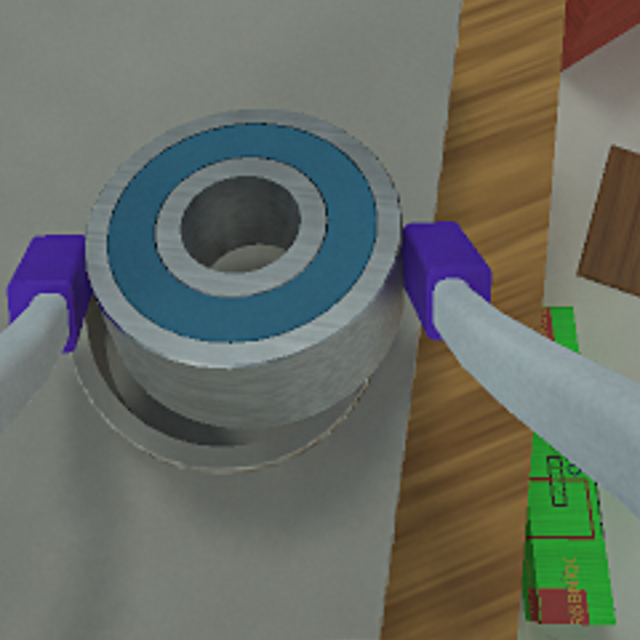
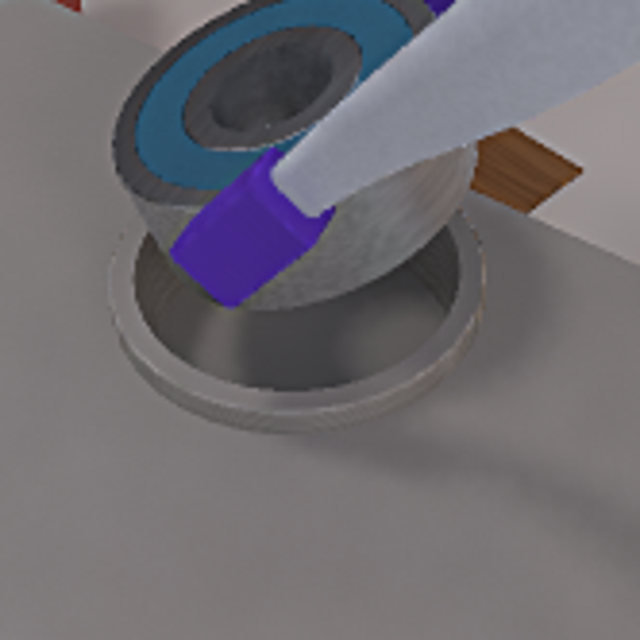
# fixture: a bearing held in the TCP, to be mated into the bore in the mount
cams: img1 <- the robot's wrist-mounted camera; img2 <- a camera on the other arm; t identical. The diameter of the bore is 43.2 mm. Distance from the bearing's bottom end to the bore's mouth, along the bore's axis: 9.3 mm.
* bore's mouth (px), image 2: (297, 267)
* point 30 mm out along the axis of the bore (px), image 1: (205, 238)
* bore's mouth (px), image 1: (223, 300)
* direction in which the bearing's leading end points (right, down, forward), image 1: [0.14, 0.68, 0.72]
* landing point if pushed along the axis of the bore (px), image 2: (320, 243)
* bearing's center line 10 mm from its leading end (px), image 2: (289, 127)
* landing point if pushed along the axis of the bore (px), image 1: (258, 306)
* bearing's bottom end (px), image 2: (317, 189)

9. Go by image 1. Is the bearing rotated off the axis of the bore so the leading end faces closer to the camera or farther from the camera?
closer

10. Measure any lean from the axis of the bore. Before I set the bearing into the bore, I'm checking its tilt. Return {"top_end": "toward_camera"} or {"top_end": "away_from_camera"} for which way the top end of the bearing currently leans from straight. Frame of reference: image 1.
{"top_end": "away_from_camera"}
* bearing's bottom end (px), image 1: (255, 290)

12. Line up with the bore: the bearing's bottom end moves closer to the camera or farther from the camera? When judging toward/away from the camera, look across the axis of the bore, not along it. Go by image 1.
farther
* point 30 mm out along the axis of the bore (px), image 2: (284, 75)

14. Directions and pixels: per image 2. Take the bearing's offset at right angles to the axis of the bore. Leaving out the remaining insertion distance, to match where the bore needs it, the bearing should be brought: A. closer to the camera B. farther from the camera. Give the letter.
A
